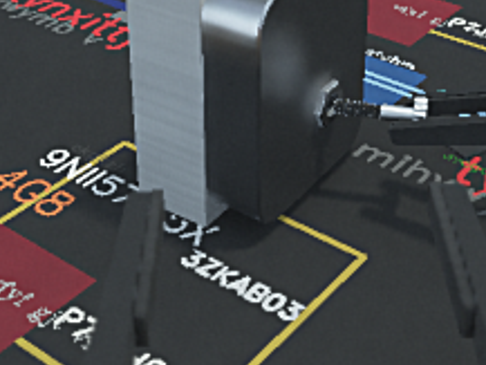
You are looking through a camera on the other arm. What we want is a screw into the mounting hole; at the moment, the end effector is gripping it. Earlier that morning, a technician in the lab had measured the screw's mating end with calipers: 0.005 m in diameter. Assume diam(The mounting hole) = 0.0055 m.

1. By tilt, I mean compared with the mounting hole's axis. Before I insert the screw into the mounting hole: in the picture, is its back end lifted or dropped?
Lifted
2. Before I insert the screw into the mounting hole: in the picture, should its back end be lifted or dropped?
Dropped
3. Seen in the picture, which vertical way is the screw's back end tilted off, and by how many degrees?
Up, 12°
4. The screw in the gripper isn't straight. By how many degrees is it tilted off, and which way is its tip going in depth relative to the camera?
18°, tip toward the camera
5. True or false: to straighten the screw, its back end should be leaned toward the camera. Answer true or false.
true
